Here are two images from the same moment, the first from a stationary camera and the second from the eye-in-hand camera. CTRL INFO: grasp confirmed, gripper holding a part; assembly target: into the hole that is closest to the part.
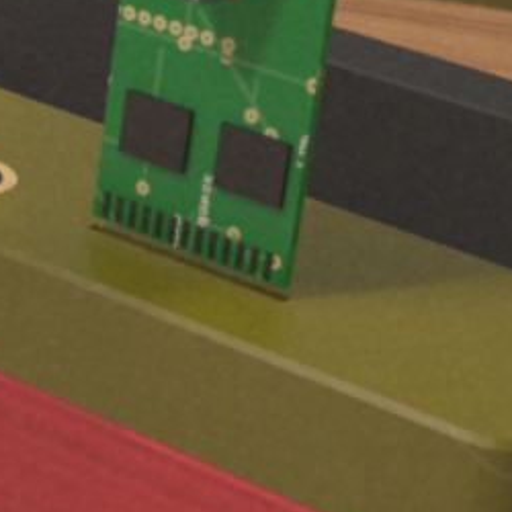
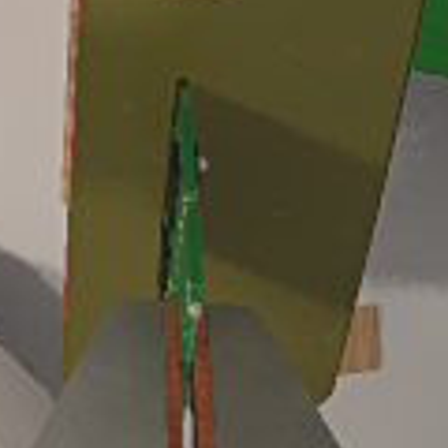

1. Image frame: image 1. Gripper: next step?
It's lined up and straight, so push it straight in.
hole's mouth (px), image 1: (186, 261)
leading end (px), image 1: (188, 250)
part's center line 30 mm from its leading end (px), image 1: (222, 19)
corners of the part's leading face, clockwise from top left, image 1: (91, 215), (99, 212), (290, 286), (283, 290)
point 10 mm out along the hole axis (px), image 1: (197, 186)
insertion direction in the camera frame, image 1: [-0.08, 0.94, 0.32]
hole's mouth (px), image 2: (174, 161)
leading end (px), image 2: (175, 167)
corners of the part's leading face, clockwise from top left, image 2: (178, 86), (189, 87), (171, 242), (161, 241)
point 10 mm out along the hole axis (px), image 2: (177, 200)
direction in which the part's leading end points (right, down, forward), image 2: [0.05, -0.63, 0.78]
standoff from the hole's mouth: 1.5 mm
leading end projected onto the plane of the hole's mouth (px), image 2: (175, 162)
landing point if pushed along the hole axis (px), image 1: (187, 261)
